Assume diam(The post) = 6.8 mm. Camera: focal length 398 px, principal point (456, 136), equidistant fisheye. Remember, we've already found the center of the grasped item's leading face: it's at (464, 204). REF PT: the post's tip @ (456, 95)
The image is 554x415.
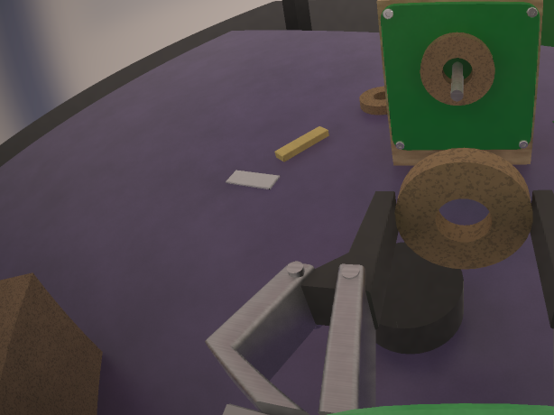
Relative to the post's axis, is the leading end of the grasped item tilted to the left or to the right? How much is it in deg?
right, 2 degrees
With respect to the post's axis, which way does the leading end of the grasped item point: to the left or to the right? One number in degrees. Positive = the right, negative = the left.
2
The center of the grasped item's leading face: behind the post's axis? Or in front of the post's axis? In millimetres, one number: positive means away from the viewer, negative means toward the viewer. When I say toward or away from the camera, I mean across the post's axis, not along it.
1
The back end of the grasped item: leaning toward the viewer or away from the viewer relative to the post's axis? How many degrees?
toward, 4 degrees
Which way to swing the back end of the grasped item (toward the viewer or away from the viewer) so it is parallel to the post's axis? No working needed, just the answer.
away
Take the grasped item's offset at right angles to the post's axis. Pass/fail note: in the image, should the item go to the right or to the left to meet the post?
To the left
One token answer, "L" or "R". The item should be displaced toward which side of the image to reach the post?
L
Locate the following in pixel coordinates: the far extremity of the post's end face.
(456, 101)
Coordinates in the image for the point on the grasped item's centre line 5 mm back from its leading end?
(464, 213)
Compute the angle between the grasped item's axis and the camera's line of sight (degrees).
37 degrees
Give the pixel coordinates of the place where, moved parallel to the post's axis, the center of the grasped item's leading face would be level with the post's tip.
(463, 97)
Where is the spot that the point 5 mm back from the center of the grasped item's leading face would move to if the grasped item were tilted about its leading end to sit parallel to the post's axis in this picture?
(464, 214)
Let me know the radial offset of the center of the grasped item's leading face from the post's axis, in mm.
4 mm
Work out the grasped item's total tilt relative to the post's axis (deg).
4 degrees
